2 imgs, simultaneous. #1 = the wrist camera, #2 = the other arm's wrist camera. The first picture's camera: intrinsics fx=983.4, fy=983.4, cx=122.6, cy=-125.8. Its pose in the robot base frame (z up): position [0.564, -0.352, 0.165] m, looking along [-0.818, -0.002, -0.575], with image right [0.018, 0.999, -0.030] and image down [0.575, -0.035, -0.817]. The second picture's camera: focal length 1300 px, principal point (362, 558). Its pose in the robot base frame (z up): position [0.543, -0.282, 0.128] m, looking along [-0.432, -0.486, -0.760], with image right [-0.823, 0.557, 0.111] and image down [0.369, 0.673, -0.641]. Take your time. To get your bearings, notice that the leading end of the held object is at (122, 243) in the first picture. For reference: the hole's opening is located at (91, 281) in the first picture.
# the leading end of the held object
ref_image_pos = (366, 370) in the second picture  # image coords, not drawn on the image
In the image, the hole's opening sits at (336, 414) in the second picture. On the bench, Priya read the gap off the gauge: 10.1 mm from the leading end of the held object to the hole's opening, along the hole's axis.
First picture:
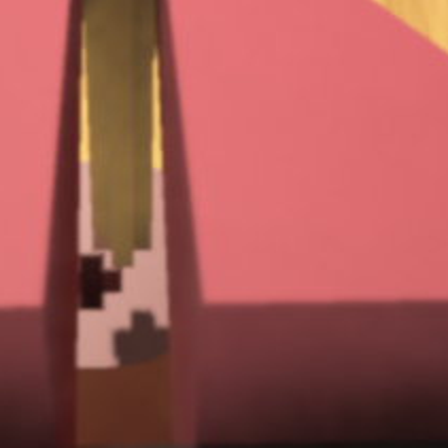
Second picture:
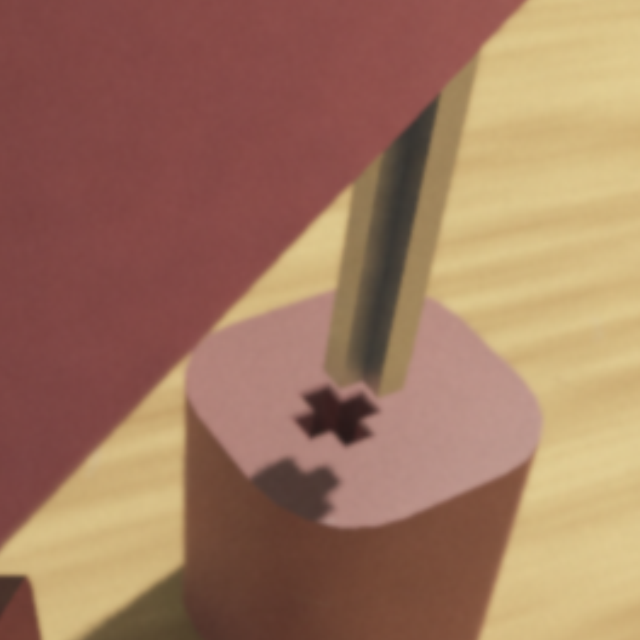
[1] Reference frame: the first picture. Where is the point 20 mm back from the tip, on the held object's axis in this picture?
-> (120, 144)

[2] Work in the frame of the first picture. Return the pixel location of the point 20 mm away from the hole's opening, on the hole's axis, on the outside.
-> (84, 193)

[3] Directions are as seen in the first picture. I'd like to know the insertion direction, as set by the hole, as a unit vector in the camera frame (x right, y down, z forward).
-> [0.03, 0.82, 0.58]

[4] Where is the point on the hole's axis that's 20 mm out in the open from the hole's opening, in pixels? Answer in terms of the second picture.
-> (357, 255)

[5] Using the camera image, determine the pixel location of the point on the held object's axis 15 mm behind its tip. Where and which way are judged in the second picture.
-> (391, 241)

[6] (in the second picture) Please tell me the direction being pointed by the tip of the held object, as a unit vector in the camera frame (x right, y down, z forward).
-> [-0.14, 0.63, 0.76]

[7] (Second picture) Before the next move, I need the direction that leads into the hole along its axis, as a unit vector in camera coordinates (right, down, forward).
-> [-0.11, 0.64, 0.76]

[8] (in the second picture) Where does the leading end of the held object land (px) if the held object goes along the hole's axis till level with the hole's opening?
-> (354, 445)

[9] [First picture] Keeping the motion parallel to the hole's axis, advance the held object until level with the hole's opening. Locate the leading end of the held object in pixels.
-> (124, 285)

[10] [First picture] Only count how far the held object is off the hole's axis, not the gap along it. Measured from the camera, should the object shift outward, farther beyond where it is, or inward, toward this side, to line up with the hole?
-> Outward

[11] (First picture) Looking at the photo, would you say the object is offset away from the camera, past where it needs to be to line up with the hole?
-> No

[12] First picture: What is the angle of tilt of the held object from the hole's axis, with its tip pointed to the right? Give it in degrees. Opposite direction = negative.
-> -1

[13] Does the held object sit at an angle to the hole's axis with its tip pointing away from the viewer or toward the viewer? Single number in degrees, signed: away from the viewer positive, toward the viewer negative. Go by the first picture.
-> -1

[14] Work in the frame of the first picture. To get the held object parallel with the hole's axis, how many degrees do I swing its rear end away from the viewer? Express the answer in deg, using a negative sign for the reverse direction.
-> -1

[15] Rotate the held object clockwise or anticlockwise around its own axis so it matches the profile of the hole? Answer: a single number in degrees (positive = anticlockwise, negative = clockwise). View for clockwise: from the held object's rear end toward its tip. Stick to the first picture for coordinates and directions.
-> 0

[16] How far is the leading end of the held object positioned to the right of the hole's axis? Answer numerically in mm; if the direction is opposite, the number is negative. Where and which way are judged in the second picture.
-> 2.4
